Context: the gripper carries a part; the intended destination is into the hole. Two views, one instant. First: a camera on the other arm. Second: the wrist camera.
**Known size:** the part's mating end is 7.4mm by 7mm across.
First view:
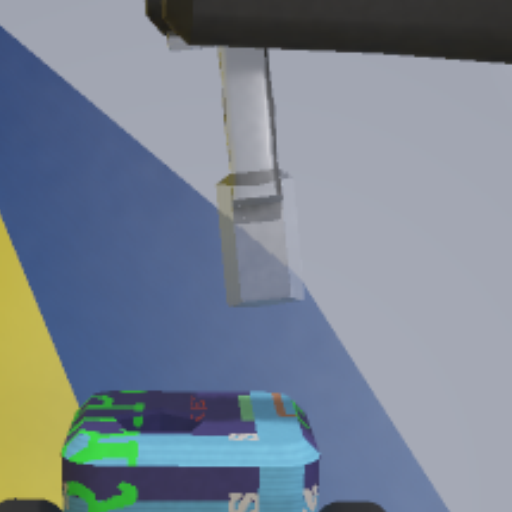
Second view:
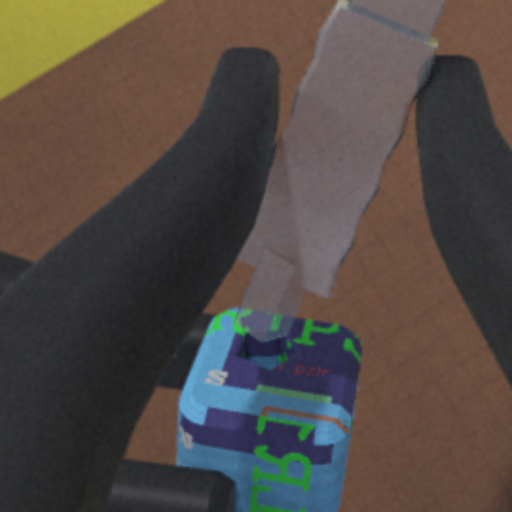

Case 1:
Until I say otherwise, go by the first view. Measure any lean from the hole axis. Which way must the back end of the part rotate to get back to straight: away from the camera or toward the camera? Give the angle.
Toward the camera, 15.2°

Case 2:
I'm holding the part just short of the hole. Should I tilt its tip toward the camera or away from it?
Away from the camera.

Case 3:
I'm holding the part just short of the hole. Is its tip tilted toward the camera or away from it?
Toward the camera.

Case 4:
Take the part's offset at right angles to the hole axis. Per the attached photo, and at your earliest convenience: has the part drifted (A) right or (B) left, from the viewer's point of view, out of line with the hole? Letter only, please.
A

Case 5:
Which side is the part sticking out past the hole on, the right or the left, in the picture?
right

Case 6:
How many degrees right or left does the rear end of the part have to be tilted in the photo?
6.4° right.

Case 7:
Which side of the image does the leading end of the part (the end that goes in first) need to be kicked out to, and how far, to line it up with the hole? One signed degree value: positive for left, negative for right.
6.4°
